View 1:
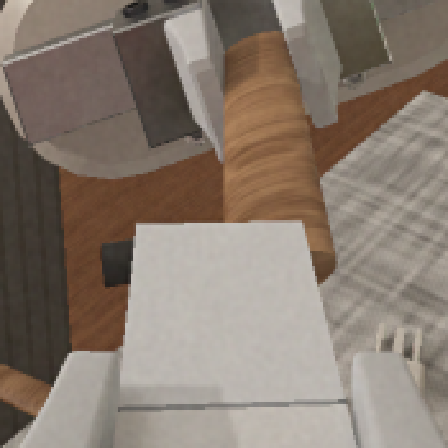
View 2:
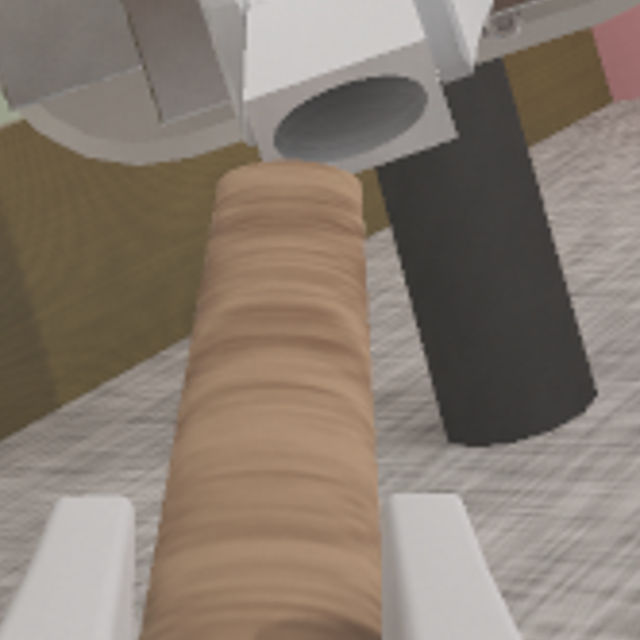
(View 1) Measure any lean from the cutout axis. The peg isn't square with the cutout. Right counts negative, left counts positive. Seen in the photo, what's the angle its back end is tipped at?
-2.0°
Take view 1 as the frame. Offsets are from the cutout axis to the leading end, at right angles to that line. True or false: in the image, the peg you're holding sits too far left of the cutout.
False
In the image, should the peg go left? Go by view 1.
Yes
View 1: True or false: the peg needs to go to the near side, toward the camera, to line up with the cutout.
True
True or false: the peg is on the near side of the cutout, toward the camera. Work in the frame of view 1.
False
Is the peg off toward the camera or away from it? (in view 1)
away
